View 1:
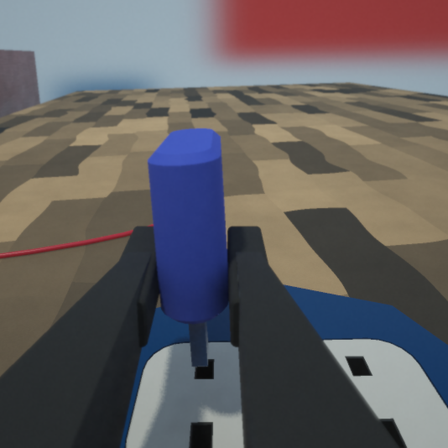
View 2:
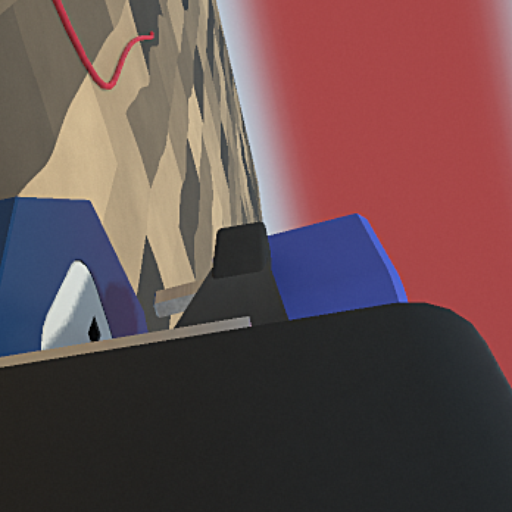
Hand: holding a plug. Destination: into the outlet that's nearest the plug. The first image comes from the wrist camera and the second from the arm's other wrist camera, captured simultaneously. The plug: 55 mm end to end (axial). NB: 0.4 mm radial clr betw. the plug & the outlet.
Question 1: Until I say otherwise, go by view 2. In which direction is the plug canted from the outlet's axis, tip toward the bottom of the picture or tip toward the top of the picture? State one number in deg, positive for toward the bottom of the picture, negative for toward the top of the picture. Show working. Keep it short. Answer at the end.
Tip at [152, 328]
50 mm back along its center line: [363, 274]
If it were straight, that would be at [366, 285]
The difference has a component of 11.5 px toward the top of the picture
At about 4.45 px/mm, that's 11.5 / 4.45 = 2.6 mm
Its back end leans asin(2.6 / 50) = 3° that way, so its tip points toward the bottom of the picture
So: 3
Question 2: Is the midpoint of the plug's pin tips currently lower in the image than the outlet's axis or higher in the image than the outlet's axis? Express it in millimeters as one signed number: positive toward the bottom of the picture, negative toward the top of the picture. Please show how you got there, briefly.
Tip at [152, 328], outlet at [85, 361]
Gap along the axis ≈ 14.4 mm
Pushed straight in, it lands at [92, 340]
Its miss has a component of 18.6 px toward the top of the picture
Scale that way ≈ 4.52 px/mm
Offset = 18.6 / 4.52 = 4.1 mm
So: -4.1
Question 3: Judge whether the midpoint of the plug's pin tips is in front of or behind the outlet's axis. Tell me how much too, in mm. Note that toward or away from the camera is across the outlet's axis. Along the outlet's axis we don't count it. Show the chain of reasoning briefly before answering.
View 2: tip at [152, 328], outlet at [85, 361]
View 1: tip at [202, 332], outlet at [203, 399]
Let g be the gap along the axis, d the offset away from view 2's camera, and s the offset downward in view 2
s ≈ -4.1 mm
In view 2 it looks 15.9 mm out along the axis: 0.95 g + 0.31 d = 15.9
In view 1 it looks 0.5 mm across the axis (right is positive): 0.56 d + 0.83 s = 0.5
Solving: g = 14.5 mm, d = 7.0 mm
So: behind, 7.0 mm
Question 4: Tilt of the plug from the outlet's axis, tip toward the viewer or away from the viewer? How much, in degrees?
toward, 1°
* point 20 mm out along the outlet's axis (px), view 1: [200, 334]
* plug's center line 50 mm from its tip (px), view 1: [189, 159]
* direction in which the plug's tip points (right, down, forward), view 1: [0.06, 0.98, 0.17]
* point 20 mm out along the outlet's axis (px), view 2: [173, 343]
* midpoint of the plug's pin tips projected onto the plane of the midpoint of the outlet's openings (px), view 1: [204, 376]
